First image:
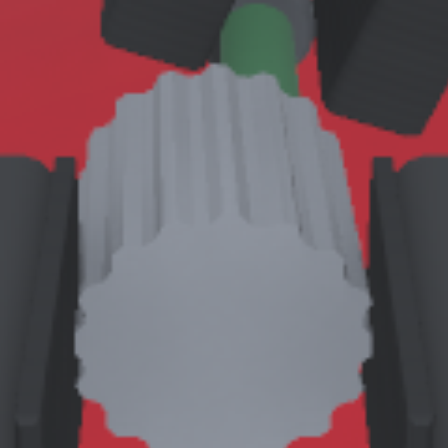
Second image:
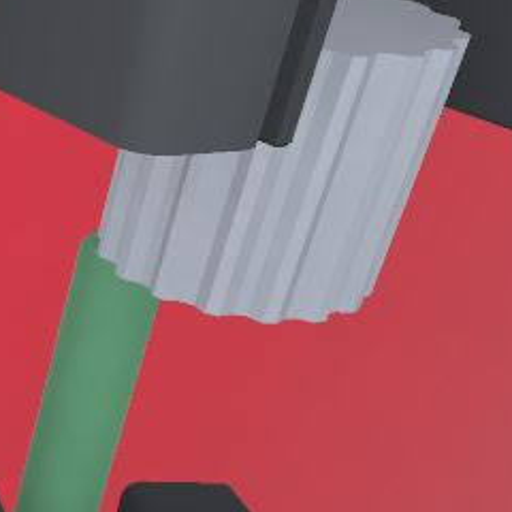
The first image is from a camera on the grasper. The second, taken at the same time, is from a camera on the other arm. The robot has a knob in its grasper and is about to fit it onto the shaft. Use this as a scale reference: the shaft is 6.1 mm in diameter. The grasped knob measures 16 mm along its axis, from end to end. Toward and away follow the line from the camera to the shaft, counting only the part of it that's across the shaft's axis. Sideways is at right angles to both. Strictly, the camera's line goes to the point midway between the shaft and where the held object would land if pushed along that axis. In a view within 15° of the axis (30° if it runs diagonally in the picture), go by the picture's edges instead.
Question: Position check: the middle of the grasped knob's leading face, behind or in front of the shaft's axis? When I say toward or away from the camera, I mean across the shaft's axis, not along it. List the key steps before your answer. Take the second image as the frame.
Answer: The second image: leading end at [230, 262], shaft at [127, 243]
The first image: leading end at [212, 181], shaft at [271, 244]
Let g be the gap along the axis, d the offset away from the second image's camera, and s the offset to the right in the second image
s ≈ 6.7 mm
In the second image it looks 0.0 mm out along the axis: 0.94 g + 0.34 d - 0.01 s = 0.0
In the first image it looks -3.6 mm across the axis (right is positive): -0.76 d - 0.66 s = -3.6
Solving: g = 0.5 mm, d = -1.1 mm
=> in front

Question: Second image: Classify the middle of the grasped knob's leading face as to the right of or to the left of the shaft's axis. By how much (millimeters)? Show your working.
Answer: Leading end at [230, 262], shaft at [127, 243]
Gap along the axis ≈ 0.5 mm
Pushed straight on, it lands at [227, 269]
Its miss has a component of 104.0 px to the right
Scale that way ≈ 15.54 px/mm
Offset = 104.0 / 15.54 = 6.7 mm
=> 6.7 mm right

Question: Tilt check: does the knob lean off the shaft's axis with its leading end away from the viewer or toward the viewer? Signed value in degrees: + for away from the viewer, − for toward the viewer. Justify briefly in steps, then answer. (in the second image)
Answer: If it were straight, the knob would be seen about 70° from end-on
It's seen about 68° from end-on
Its rear end leans 70 - 68 = 2° toward the viewer, so its leading end points away from the viewer
=> +2

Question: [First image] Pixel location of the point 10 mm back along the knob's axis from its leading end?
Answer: [218, 274]

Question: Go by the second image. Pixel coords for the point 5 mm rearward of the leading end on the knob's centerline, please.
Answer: [252, 191]

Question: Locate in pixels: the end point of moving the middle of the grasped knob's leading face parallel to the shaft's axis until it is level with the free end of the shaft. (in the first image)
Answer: [212, 176]
